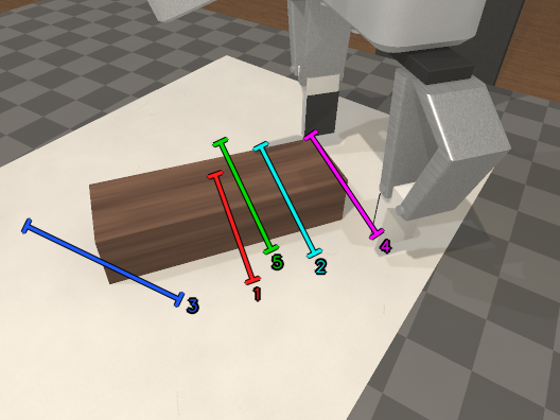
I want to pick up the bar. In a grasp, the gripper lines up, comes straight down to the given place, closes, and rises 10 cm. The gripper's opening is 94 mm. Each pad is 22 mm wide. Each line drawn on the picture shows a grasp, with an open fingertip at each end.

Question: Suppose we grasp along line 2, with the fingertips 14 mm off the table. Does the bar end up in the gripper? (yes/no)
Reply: yes
